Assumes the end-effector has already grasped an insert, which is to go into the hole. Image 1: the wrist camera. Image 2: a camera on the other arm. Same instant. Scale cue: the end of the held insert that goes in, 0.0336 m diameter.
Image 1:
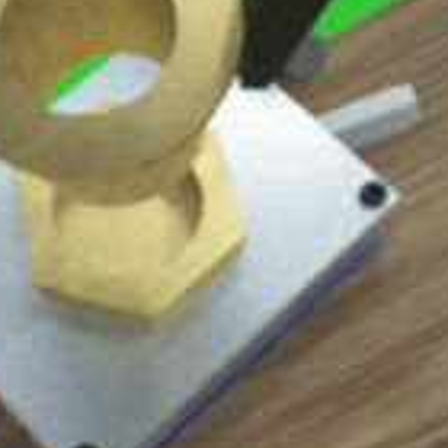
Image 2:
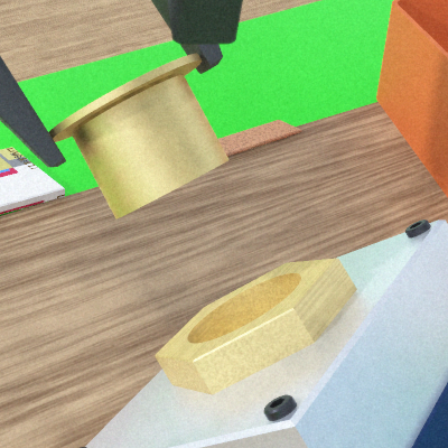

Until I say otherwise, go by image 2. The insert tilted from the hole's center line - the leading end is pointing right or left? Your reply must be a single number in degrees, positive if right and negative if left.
-3
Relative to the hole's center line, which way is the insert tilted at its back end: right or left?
Right
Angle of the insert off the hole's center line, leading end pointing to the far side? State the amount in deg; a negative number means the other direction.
-4
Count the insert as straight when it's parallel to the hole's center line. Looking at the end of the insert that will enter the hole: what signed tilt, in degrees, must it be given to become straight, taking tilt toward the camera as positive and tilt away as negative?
-4°
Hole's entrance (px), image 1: (127, 203)
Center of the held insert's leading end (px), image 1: (114, 119)
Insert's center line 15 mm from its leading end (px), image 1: (100, 76)
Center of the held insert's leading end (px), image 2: (172, 189)
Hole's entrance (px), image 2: (243, 307)
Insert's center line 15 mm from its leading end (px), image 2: (145, 139)
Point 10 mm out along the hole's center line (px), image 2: (223, 275)
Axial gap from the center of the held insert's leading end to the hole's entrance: 0.0365 m
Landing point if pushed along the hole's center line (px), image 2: (243, 307)
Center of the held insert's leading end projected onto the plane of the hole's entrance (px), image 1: (127, 203)
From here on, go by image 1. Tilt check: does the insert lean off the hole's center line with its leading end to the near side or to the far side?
Far side
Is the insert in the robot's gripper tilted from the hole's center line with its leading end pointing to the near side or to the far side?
Far side
